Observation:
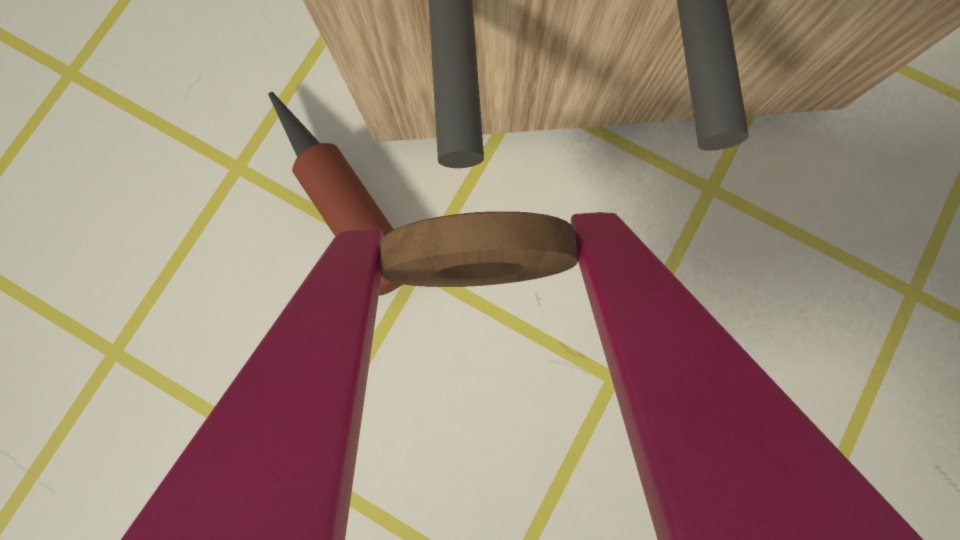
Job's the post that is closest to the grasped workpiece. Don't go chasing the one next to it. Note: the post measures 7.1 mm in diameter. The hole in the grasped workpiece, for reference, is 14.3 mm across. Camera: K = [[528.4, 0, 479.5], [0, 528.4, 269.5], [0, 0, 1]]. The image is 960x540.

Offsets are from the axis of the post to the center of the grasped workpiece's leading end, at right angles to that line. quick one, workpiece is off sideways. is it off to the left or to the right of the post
to the right

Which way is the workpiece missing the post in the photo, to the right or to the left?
It's missing it to the right.

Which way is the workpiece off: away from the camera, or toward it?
away

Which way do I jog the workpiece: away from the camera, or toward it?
toward

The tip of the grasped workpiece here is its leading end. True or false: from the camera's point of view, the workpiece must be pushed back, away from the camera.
False
